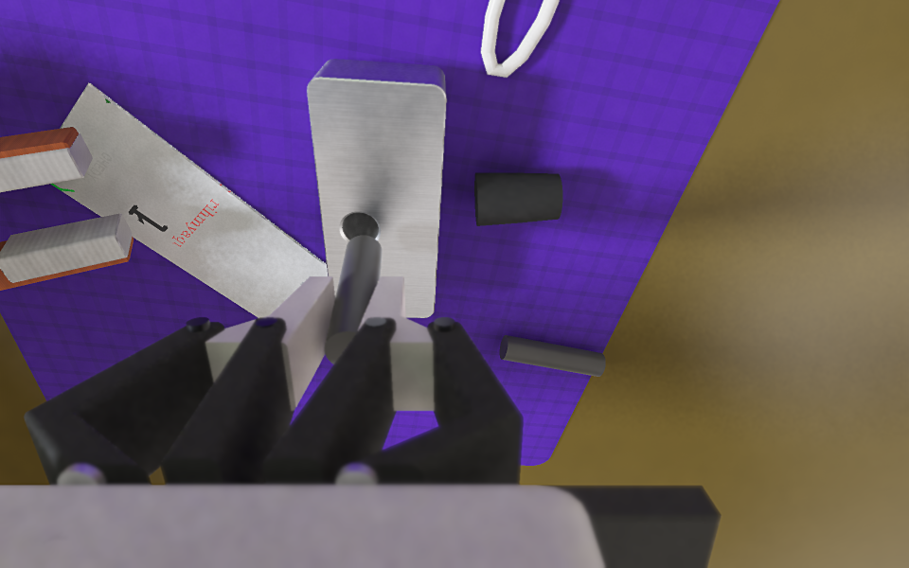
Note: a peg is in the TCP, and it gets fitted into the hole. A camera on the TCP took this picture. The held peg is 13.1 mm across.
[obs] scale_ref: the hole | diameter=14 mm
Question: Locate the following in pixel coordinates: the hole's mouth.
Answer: (360, 229)

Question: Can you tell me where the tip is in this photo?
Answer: (364, 251)

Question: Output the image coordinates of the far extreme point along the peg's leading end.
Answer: (360, 266)

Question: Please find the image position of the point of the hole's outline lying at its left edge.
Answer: (341, 225)

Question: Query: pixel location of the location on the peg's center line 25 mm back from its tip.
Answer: (358, 288)

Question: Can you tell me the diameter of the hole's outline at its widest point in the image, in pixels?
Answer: 37

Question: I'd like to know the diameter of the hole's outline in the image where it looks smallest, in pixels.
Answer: 31

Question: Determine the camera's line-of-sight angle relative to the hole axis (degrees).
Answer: 32

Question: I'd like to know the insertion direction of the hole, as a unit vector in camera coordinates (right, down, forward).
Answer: [-0.03, -0.60, 0.80]

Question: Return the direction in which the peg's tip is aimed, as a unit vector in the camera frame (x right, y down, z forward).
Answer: [-0.09, -0.54, 0.84]

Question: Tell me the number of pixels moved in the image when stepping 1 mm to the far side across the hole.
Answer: 2.2

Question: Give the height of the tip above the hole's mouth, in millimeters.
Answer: 11.3

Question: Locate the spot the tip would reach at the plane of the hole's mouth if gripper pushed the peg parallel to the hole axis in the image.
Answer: (367, 235)

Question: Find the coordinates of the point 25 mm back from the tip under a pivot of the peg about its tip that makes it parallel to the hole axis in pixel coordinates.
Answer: (354, 293)

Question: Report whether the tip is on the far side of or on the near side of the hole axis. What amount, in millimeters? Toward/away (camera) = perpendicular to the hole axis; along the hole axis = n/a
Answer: 1.6 mm to the far side

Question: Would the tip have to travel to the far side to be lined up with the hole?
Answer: no

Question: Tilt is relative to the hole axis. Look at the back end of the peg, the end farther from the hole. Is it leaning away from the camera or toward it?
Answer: Toward it

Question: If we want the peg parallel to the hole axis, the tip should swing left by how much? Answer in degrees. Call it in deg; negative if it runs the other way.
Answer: -2

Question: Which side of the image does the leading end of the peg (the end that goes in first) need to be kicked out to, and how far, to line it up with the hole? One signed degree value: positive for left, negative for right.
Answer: -2°

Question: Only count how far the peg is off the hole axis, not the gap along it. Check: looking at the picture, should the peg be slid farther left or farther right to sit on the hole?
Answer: Farther left

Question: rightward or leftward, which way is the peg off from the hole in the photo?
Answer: rightward
